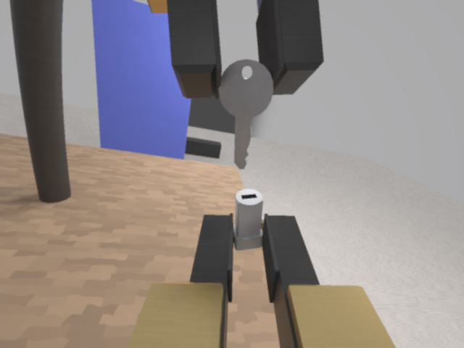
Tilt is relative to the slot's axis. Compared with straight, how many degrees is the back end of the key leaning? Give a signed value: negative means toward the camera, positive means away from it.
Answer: +2.7°
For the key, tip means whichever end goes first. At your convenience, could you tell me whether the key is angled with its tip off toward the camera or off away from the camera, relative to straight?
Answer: Toward
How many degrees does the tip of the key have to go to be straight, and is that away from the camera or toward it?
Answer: 2.7°, away from the camera
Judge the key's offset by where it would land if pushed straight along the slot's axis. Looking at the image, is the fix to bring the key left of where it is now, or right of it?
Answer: The fix is to bring it right.
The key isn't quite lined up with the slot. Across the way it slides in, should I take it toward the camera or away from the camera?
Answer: away
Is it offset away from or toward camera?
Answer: Toward
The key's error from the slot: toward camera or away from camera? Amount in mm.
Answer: Toward camera, 1.5 mm.
